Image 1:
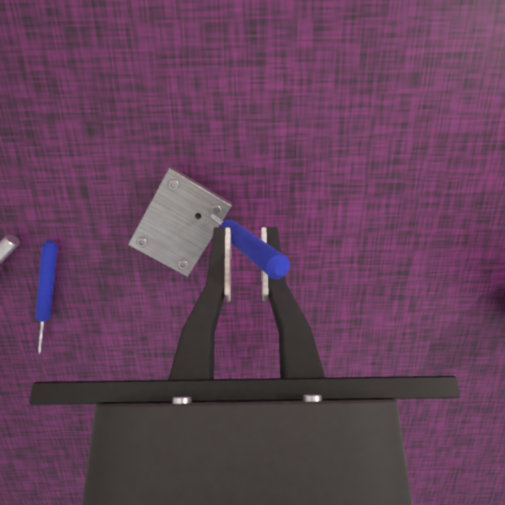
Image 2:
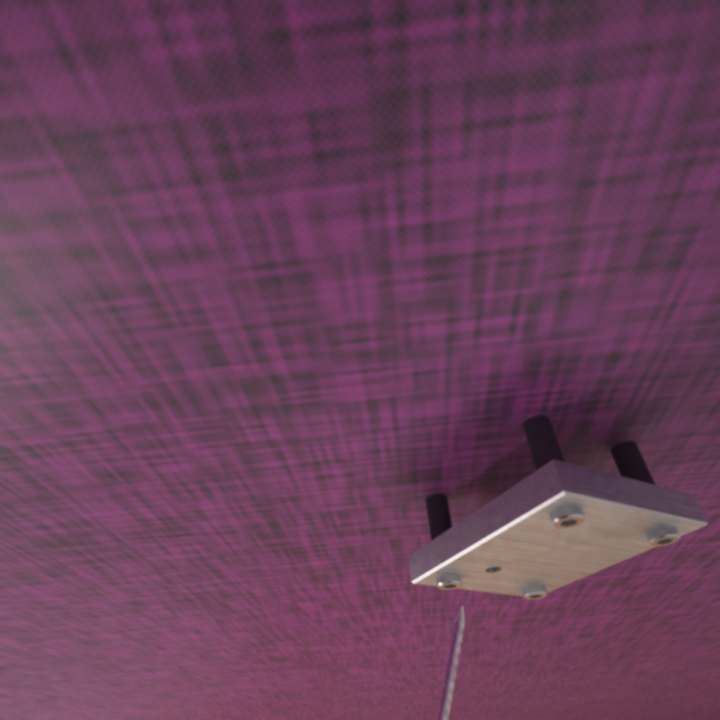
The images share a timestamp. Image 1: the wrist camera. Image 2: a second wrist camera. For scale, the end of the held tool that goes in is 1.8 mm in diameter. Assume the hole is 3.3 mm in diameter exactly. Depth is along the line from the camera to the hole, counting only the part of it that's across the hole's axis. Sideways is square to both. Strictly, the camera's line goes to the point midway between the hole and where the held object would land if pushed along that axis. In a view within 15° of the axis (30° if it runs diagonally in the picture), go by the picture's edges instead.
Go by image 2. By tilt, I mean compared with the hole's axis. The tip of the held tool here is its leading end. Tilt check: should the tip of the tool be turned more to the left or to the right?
left
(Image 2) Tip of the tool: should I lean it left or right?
Left.
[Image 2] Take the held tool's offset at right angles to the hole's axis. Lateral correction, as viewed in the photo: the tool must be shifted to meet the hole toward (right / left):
Right
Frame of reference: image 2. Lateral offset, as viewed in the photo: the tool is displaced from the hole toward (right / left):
Left
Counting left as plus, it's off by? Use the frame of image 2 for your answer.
7.1 mm
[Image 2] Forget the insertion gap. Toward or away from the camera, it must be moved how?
Toward the camera
